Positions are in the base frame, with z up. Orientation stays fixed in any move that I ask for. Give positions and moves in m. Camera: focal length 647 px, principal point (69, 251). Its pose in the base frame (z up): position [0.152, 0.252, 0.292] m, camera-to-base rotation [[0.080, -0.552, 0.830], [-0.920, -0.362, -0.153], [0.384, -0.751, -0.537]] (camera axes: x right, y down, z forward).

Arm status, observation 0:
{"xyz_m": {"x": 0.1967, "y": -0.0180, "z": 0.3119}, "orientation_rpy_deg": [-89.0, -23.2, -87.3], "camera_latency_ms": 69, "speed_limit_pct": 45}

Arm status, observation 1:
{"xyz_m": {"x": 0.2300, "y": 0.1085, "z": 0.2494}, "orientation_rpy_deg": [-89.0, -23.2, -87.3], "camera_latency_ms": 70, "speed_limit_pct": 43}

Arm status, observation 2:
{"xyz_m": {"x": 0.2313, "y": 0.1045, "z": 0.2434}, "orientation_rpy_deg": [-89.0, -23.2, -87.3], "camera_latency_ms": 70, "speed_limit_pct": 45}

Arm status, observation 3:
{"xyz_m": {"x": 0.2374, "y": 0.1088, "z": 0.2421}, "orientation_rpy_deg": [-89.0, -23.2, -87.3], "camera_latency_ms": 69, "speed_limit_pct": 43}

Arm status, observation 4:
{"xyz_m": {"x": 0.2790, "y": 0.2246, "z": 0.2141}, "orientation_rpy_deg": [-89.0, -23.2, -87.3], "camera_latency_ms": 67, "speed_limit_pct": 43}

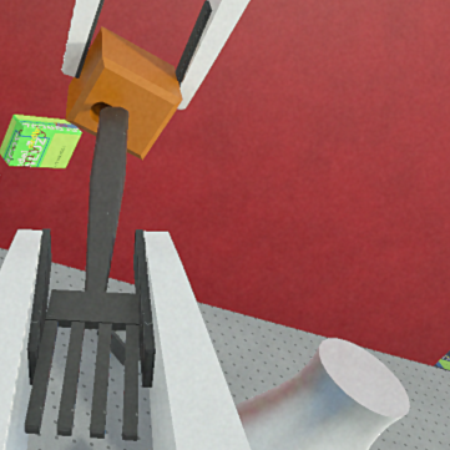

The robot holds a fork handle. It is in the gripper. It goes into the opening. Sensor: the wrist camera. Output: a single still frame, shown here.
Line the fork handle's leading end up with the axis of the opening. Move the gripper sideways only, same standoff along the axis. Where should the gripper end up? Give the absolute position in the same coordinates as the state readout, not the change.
{"x": 0.2791, "y": 0.2246, "z": 0.2091}
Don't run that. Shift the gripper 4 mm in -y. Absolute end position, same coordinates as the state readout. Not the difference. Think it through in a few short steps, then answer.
Now at {"x": 0.2790, "y": 0.2246, "z": 0.2141}
Move by {"x": 0.0000, "y": -0.0040, "z": 0.0000}
x: 0.2790 + 0.0000 = 0.2790
y: 0.2246 - 0.0040 = 0.2206
z: 0.2141 + 0.0000 = 0.2141
Final answer: {"x": 0.2790, "y": 0.2206, "z": 0.2141}
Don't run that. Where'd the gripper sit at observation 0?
{"x": 0.1967, "y": -0.0180, "z": 0.3119}
